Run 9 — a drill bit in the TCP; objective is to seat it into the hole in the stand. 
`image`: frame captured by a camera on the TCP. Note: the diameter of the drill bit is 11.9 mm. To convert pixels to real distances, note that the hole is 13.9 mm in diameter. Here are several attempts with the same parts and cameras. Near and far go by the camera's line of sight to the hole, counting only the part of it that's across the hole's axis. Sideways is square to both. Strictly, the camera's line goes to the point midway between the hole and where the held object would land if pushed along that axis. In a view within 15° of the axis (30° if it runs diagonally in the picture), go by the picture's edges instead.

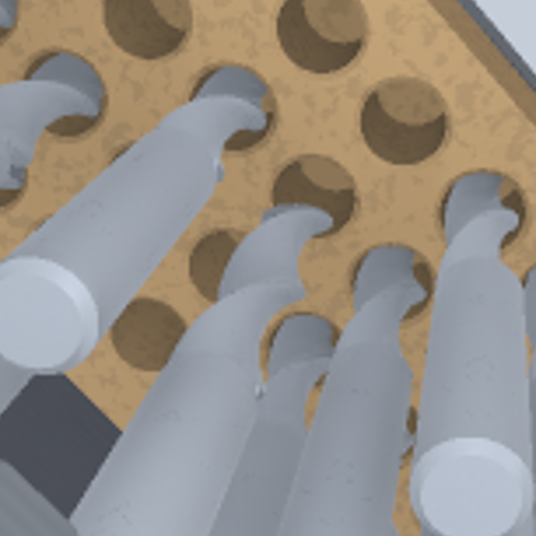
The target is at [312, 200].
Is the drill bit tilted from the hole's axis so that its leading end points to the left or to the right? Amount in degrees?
0°
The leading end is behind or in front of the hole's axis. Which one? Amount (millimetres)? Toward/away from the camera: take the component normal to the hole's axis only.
Behind, 3.1 mm
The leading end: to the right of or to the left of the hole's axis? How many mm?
Left, 0.8 mm
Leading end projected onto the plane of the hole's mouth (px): [300, 214]

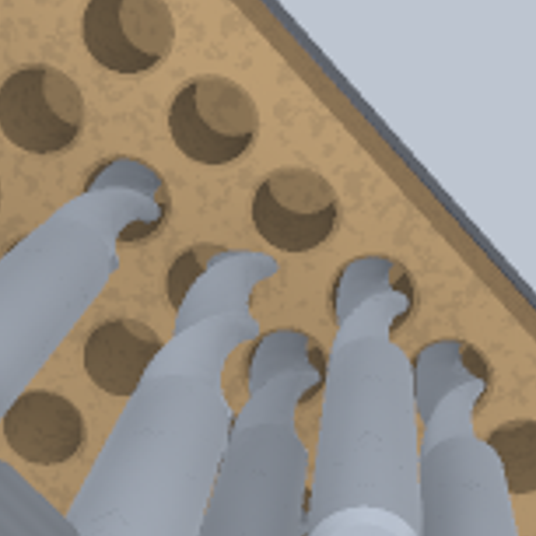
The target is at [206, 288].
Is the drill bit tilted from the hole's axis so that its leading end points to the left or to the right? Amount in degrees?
0°
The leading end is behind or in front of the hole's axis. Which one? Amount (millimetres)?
In front, 6.7 mm
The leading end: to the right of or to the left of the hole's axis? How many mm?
Right, 3.9 mm
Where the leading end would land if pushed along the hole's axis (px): [243, 263]

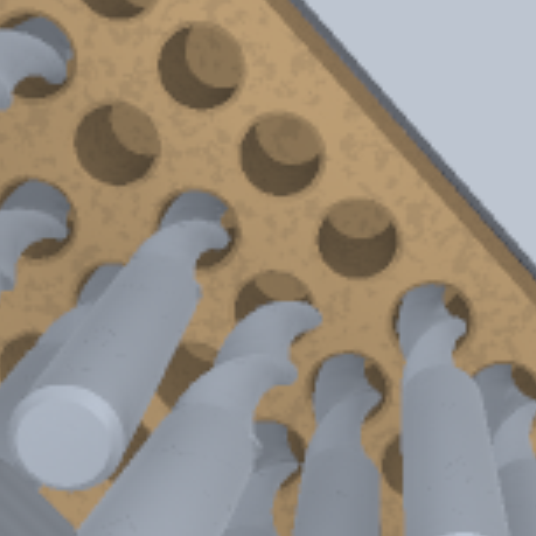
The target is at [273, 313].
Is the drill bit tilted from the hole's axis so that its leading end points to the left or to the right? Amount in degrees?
Right, 5°
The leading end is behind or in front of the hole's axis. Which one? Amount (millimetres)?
In front, 3.4 mm
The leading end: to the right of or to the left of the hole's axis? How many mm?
Right, 2.5 mm
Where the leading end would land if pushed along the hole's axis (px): [291, 299]

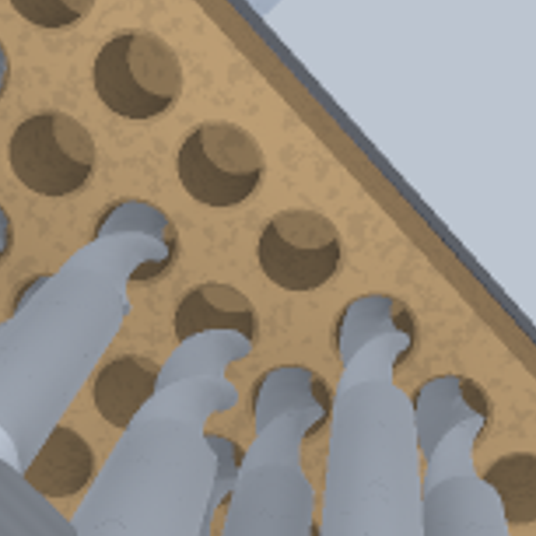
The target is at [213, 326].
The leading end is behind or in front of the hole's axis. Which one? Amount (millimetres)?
Behind, 1.0 mm
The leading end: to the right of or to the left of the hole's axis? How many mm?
Right, 1.7 mm
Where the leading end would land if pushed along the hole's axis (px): [220, 335]

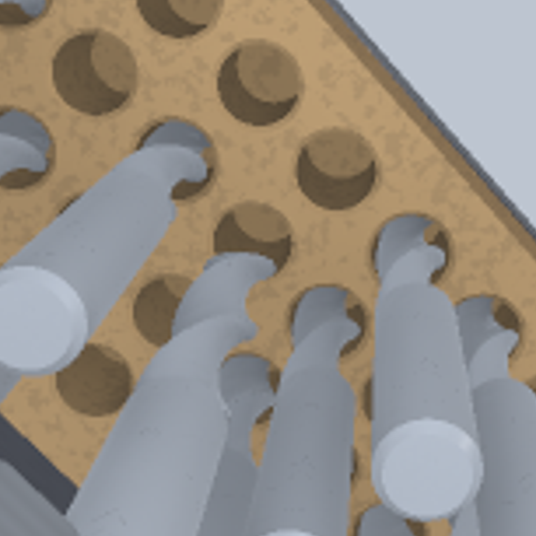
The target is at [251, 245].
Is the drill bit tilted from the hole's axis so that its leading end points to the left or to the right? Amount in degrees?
0°
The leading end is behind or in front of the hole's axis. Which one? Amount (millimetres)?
Behind, 0.8 mm
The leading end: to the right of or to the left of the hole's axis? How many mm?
Left, 0.4 mm
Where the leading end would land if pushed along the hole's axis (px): [248, 248]

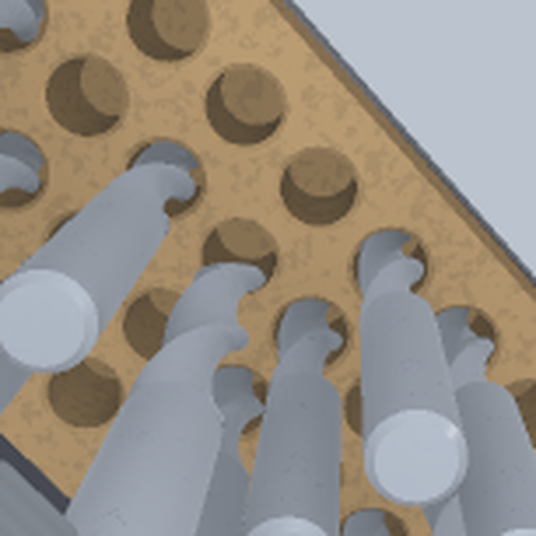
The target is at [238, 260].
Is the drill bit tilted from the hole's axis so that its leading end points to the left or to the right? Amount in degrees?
0°
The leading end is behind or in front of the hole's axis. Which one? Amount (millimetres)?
In front, 2.0 mm
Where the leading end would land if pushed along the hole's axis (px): [240, 249]

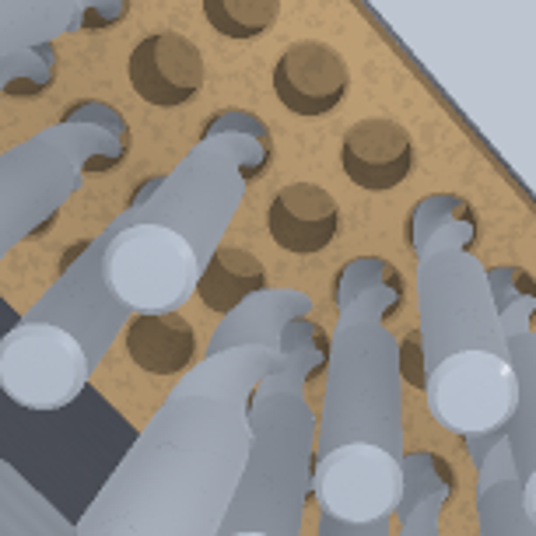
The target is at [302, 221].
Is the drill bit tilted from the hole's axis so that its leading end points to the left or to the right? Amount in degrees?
Right, 4°
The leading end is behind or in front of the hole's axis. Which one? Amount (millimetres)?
Behind, 4.4 mm
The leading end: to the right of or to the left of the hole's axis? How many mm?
Left, 0.3 mm
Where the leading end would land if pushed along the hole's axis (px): [295, 241]

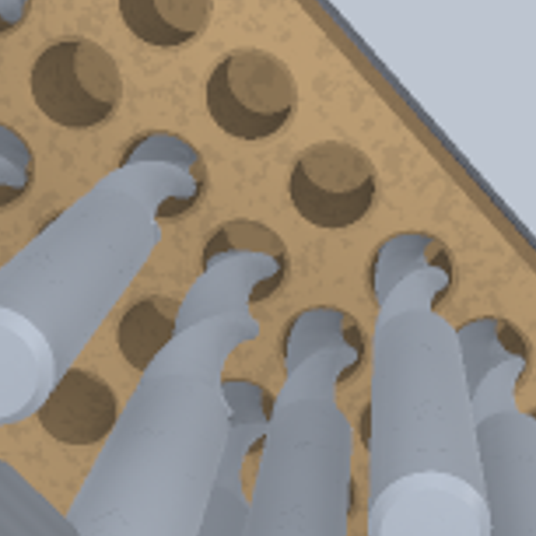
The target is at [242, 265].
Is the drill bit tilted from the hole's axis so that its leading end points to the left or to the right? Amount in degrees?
0°
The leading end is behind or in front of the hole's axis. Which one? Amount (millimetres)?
0.0 mm
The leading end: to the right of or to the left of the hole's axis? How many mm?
0.0 mm
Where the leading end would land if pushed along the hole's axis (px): [242, 265]
